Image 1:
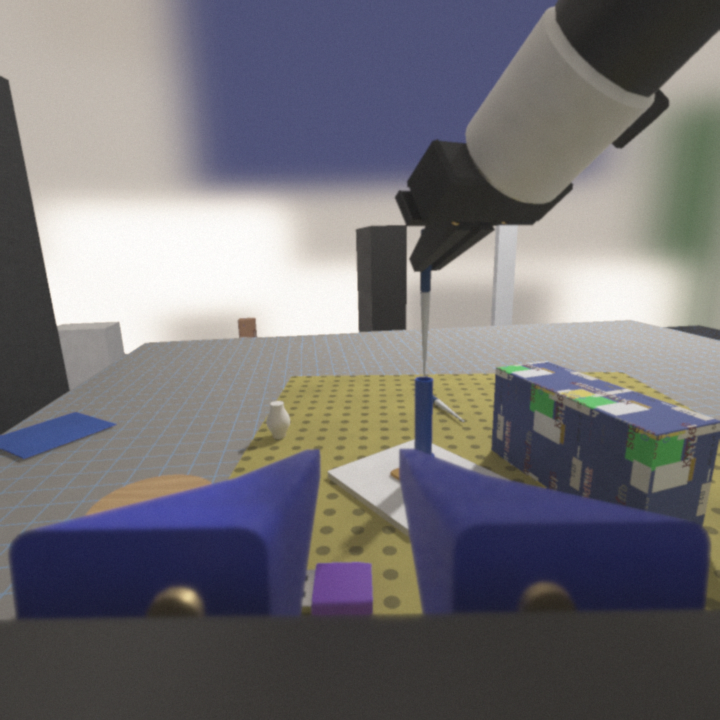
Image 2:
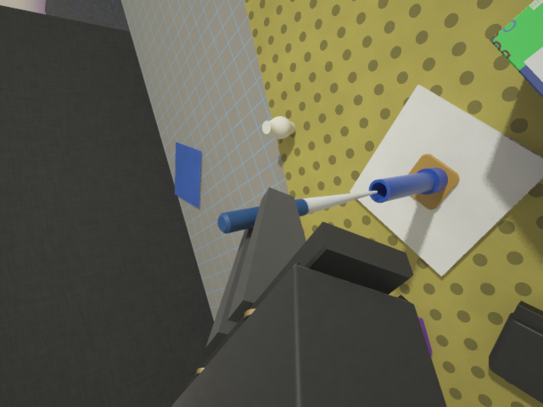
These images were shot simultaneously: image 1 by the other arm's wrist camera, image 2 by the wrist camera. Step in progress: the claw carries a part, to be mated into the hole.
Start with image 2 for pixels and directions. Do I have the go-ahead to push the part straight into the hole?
Yes. It's lined up and straight, so slide it straight in.
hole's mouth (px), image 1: (424,378)
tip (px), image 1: (424,375)
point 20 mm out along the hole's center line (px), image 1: (424,349)
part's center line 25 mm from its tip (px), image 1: (424,337)
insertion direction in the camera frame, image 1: [0.02, 0.97, 0.26]
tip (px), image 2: (376,191)
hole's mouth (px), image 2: (378,191)
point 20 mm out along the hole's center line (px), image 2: (356,195)
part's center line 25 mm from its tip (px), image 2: (347,197)
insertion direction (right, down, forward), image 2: [0.74, -0.13, 0.66]
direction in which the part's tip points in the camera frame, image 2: [0.74, -0.13, 0.66]
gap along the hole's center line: 2.7 mm
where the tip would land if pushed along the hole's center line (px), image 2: (379,191)
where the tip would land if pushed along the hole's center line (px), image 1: (424,378)
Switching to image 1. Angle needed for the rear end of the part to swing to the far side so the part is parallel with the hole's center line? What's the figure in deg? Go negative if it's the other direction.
0
